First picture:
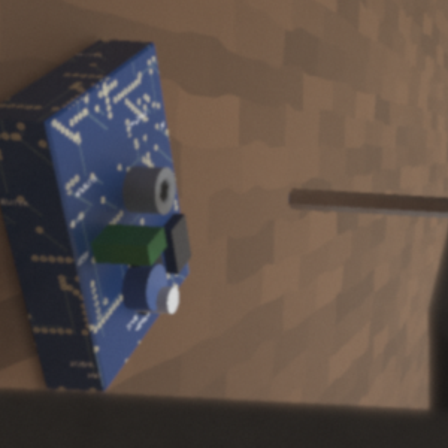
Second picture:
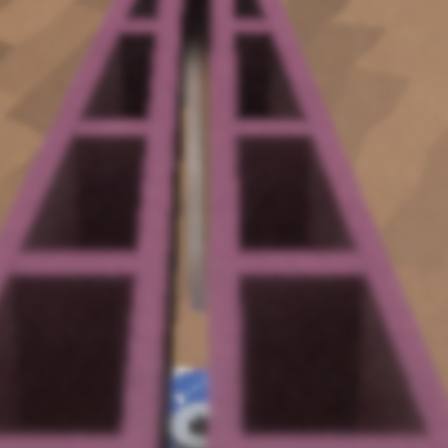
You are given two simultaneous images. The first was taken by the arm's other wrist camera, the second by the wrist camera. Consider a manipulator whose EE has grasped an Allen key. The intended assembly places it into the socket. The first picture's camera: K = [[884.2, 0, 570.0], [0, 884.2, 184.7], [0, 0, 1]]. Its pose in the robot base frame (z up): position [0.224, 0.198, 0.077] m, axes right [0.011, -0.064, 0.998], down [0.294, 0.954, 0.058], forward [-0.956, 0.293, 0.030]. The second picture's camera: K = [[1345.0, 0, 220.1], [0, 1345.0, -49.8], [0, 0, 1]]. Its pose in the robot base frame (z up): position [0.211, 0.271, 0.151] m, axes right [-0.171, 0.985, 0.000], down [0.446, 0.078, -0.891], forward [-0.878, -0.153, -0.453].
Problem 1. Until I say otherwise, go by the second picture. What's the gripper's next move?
It's lined up and straight, so slide it straight in.
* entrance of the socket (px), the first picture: [165, 191]
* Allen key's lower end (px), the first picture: [290, 198]
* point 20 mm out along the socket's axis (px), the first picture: [287, 198]
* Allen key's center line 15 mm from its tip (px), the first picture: [381, 204]
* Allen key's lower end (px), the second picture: [201, 304]
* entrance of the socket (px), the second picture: [202, 425]
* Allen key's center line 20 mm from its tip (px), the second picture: [200, 174]
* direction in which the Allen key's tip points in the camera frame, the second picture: [0.00, 0.89, 0.45]
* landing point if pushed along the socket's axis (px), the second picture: [202, 425]
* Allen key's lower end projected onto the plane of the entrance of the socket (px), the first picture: [165, 191]
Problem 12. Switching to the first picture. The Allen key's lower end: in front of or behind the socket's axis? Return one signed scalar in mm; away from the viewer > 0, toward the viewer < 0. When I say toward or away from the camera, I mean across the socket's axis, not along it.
0.0
